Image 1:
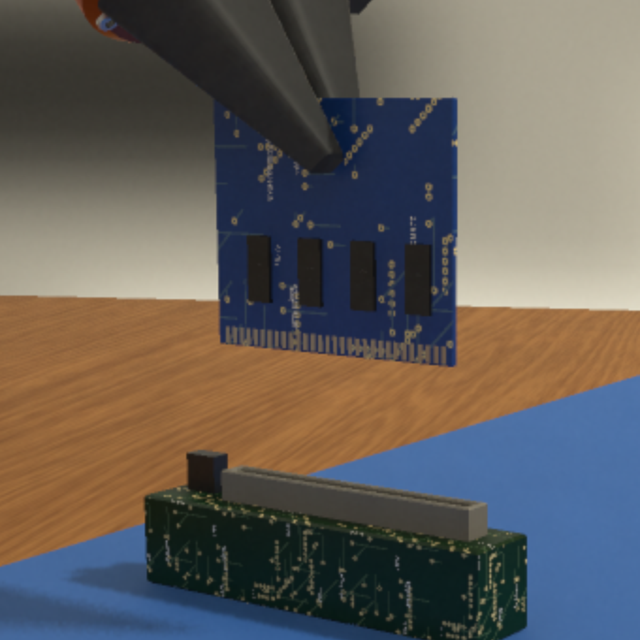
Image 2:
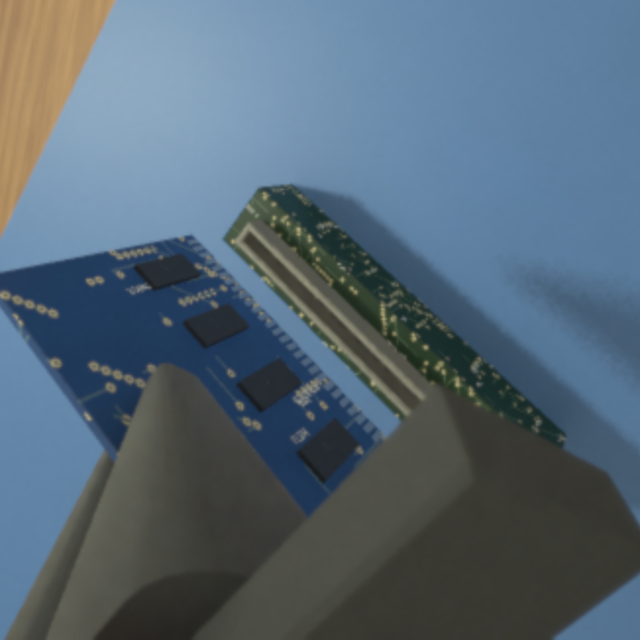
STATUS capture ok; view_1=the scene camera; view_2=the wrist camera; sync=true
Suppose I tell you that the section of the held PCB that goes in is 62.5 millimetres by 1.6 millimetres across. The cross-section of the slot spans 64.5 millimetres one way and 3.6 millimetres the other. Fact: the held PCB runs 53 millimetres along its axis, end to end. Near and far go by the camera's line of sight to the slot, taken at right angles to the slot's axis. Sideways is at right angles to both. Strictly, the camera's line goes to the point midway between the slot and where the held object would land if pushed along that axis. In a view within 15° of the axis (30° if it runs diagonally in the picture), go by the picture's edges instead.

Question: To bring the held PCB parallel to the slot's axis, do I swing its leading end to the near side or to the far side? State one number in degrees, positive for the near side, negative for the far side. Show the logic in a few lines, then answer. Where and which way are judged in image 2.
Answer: If it were straight, the held PCB would be seen about 31° from end-on
It's seen about 31° from end-on
Its rear end leans 31 - 31 = 0°
=> 0
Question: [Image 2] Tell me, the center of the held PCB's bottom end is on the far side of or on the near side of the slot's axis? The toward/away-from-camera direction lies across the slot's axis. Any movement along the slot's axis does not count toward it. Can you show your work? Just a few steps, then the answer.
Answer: Image 2: leading end at [292, 343], slot at [336, 327]
Image 1: leading end at [332, 354], slot at [348, 485]
Let g be the gap along the axis, d the offset away from image 2's camera, and s the offset downward in image 2
s ≈ -1.7 mm
In image 2 it looks 9.2 mm out along the axis: 0.46 g + 0.89 d + 0.01 s = 9.2
In image 1 it looks 27.8 mm out along the axis: 0.98 g + 0.12 d + 0.18 s = 27.8
Solving: g = 29.3 mm, d = -4.8 mm
=> near side
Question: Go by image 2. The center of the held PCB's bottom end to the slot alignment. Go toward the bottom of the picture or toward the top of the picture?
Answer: down
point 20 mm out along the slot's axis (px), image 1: [347, 394]
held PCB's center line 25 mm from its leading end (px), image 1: [331, 235]
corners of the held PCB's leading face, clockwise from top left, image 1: [223, 343], [228, 343], [452, 365], [447, 366]
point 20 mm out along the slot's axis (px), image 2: [299, 349]
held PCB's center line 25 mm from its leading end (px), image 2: [223, 381]
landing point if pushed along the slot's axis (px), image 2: [348, 311]
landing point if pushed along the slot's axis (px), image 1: [335, 489]
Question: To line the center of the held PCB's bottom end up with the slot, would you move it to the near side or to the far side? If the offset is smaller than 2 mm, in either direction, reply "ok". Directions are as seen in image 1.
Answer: far side
